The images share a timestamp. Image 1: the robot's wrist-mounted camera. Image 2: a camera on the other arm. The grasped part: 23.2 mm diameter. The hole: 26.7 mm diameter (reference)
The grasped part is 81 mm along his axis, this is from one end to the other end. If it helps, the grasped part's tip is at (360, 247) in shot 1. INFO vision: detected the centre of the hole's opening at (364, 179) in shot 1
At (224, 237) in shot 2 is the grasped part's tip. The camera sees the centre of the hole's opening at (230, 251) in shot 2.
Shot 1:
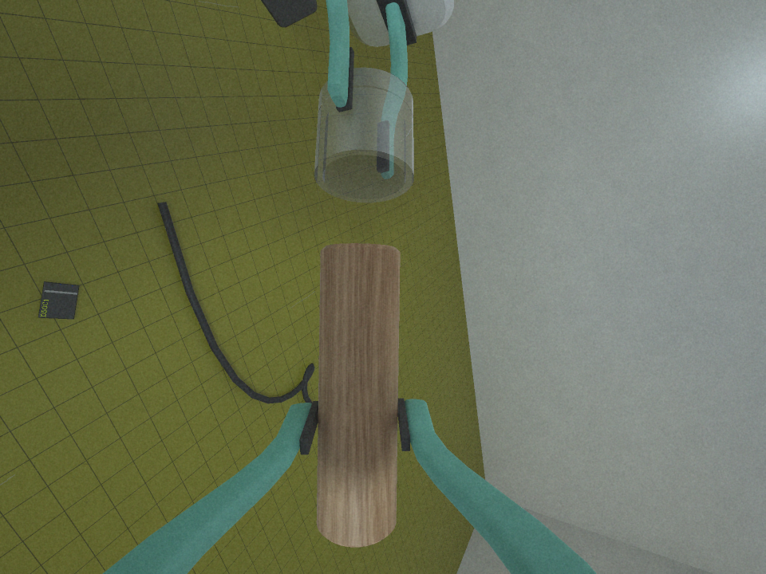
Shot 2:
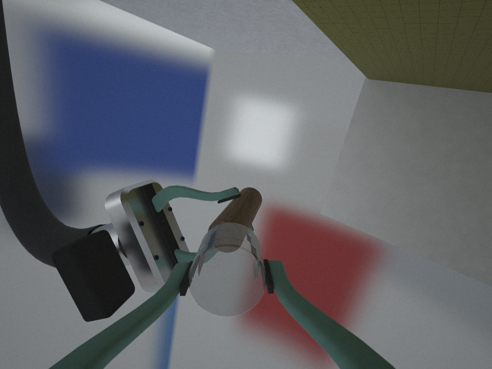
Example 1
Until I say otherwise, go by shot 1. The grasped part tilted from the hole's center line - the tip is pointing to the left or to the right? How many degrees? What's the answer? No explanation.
0.7 degrees left
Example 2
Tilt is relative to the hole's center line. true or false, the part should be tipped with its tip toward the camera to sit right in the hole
false
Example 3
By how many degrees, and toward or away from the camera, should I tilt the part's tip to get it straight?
14.3 degrees, away from the camera.
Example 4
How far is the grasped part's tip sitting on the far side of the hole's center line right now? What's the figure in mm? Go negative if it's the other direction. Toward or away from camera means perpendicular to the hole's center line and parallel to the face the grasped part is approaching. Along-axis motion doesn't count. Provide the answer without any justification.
-5
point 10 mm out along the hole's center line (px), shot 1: (363, 207)
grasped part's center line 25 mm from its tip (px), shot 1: (359, 332)
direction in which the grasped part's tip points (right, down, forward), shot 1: [0.01, -1.00, 0.00]
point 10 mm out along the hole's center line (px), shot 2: (231, 244)
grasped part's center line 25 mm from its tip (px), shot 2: (234, 221)
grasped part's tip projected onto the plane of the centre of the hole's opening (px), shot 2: (221, 254)
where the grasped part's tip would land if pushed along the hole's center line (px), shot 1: (362, 170)
